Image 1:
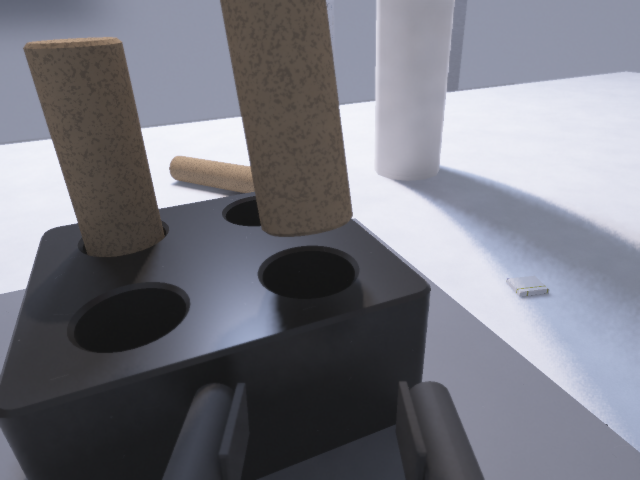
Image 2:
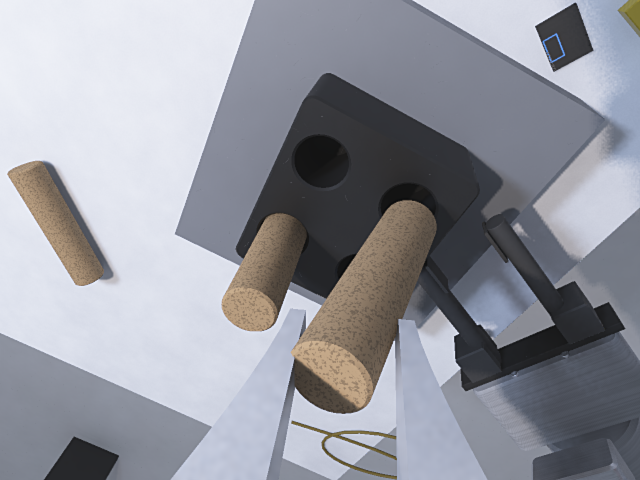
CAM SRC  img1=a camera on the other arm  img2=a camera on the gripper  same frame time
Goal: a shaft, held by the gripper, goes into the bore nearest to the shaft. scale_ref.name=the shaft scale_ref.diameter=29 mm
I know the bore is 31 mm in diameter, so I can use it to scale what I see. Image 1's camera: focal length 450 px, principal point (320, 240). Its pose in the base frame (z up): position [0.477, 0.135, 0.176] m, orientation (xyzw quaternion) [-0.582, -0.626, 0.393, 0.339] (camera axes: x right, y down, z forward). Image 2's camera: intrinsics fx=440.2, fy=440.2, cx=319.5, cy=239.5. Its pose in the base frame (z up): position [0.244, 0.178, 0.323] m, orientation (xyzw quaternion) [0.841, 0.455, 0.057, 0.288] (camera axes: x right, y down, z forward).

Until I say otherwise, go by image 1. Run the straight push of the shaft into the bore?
Not yet. Tilt the shaft's back end 6° to the right and 12° toward the viewer, pivoting on its tip. Then slide it straight in.
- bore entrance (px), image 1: (308, 269)
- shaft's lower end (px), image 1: (308, 224)
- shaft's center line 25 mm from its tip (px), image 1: (295, 144)
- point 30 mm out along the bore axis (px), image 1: (304, 184)
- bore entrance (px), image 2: (407, 209)
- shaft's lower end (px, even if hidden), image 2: (409, 224)
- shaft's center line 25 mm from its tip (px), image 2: (398, 245)
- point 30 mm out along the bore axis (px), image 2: (407, 237)
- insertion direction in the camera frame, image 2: [0.17, -0.54, 0.83]
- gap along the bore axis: 16.8 mm
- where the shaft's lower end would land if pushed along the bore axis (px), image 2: (409, 209)
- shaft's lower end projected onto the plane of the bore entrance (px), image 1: (310, 270)

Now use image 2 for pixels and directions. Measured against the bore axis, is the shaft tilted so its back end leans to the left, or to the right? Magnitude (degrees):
left, 12°

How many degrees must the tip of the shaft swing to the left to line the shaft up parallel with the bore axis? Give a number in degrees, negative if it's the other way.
12
